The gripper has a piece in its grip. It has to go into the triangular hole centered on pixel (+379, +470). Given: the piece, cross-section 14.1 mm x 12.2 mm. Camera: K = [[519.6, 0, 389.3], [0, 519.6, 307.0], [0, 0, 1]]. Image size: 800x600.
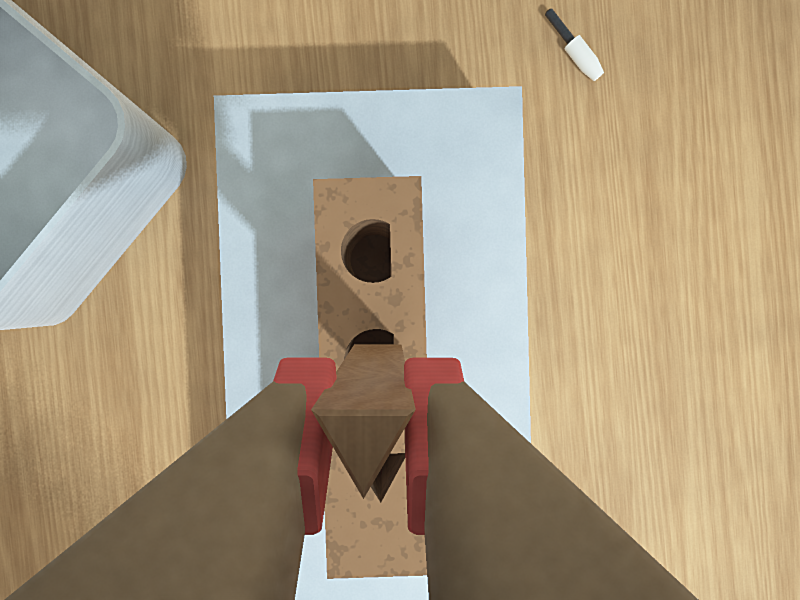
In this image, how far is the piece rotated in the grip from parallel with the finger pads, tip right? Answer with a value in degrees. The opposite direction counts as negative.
0

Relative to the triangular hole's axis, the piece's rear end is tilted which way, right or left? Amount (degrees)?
0°

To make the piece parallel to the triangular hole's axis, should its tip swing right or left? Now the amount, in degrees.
0°

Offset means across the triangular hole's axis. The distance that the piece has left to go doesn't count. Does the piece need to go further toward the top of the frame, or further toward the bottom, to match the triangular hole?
Further toward the bottom

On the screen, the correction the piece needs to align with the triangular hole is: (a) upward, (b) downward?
(b) downward

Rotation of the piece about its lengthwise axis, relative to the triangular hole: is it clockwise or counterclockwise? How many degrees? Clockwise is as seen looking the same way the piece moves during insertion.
Clockwise, 2°

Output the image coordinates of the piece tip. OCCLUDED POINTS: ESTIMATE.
(377, 357)

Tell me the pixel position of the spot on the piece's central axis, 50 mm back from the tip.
(372, 389)

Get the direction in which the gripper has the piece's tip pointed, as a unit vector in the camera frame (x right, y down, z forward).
[0.00, -0.03, 1.00]

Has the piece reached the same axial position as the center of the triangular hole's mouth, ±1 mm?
Yes

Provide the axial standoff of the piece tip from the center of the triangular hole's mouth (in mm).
0 mm

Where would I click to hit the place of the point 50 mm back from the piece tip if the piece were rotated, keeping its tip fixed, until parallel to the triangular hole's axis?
(373, 387)

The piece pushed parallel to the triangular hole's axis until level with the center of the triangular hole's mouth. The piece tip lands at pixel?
(377, 357)

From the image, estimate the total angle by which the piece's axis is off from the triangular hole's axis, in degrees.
1°
